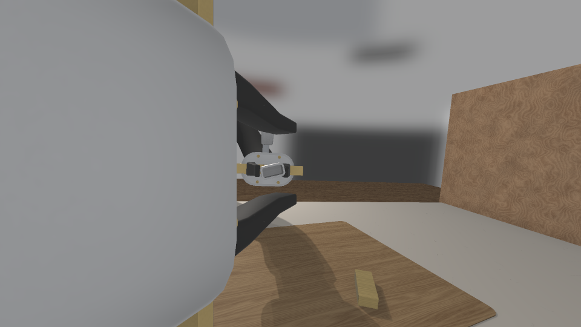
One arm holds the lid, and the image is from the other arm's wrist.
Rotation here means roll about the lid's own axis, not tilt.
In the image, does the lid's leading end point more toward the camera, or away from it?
Toward

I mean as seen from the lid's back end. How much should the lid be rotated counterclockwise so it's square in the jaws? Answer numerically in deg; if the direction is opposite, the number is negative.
15

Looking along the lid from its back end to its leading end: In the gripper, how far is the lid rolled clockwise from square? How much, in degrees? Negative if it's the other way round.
15

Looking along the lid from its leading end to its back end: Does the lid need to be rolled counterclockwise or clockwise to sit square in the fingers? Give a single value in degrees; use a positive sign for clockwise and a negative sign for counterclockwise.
15

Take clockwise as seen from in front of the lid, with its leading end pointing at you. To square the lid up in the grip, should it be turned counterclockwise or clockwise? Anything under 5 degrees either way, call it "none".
Clockwise
